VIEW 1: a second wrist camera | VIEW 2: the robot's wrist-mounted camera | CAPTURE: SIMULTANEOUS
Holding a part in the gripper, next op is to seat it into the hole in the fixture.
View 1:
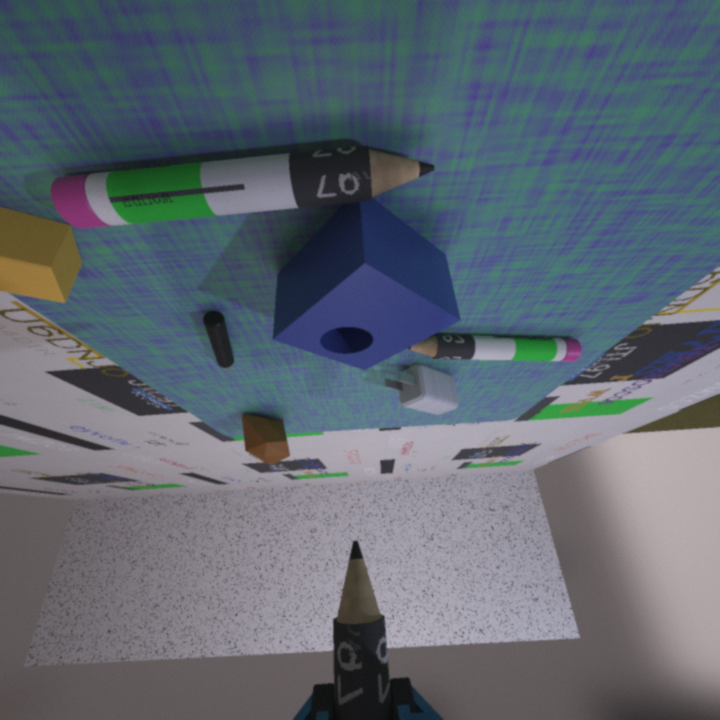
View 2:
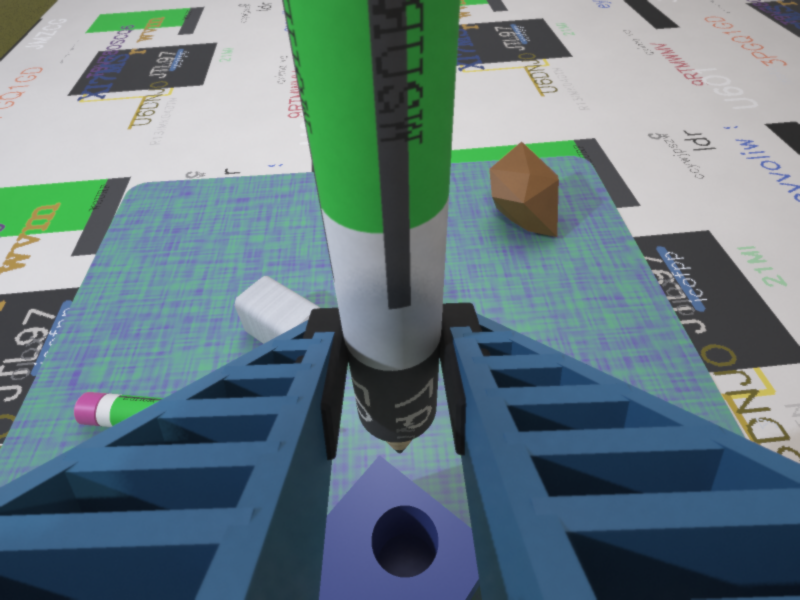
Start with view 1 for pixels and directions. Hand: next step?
It's lined up and straight, so guide it straight in.
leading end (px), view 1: x=355, y=540
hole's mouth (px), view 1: x=346, y=341
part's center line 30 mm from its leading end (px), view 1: x=361, y=673
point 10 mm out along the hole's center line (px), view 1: x=347, y=363
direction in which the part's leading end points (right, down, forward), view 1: [-0.06, -0.89, 0.45]
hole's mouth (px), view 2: x=404, y=539
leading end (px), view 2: x=399, y=450
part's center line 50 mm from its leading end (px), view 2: x=389, y=286
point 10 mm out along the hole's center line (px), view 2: x=404, y=529
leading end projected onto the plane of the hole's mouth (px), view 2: x=404, y=546
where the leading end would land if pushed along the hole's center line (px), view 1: x=346, y=338
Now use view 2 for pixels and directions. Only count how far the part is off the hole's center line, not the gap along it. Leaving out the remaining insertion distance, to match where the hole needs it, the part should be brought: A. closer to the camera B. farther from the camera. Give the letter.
B
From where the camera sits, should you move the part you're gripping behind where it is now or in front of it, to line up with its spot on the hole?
Behind
